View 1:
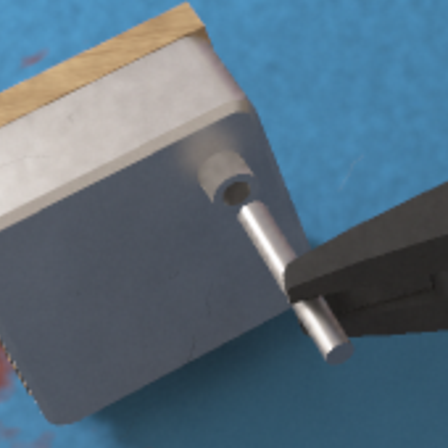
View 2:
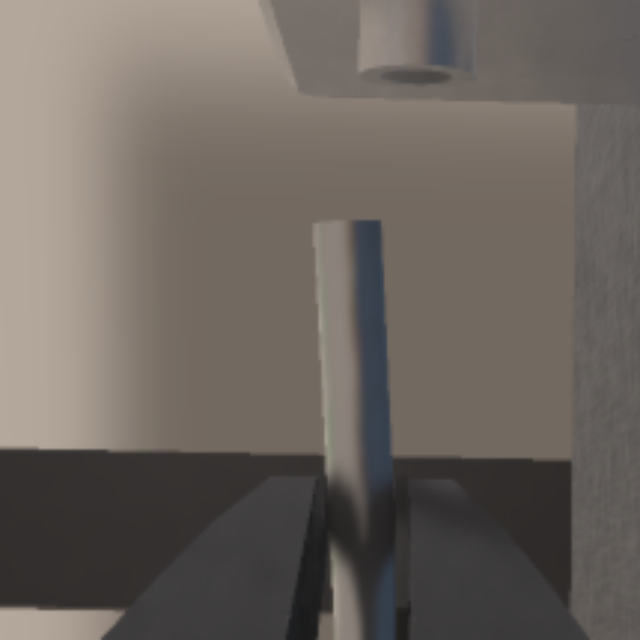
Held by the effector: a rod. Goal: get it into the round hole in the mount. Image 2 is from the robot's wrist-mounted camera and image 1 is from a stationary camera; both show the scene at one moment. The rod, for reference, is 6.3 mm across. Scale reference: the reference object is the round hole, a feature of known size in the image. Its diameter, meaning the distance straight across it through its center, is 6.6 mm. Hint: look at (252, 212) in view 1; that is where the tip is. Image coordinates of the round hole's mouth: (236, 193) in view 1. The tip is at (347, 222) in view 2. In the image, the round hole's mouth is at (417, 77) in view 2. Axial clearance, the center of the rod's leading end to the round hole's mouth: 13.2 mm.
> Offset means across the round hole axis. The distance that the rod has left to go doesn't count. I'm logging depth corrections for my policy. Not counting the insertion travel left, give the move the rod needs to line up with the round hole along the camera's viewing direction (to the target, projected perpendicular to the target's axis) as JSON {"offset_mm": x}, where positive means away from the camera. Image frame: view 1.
{"offset_mm": 6.2}

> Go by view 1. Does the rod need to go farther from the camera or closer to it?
Farther from the camera, by 6.2 mm.
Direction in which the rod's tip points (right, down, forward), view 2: [-0.04, -0.99, -0.15]
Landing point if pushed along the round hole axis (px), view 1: (227, 175)

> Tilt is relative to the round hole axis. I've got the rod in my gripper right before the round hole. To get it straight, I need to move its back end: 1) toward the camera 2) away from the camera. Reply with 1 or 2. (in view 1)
1
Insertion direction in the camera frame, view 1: [-0.55, -0.62, 0.56]
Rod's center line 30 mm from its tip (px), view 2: (363, 541)
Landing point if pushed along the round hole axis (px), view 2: (349, 76)
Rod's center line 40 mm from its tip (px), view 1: (331, 341)
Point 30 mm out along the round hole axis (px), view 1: (295, 278)
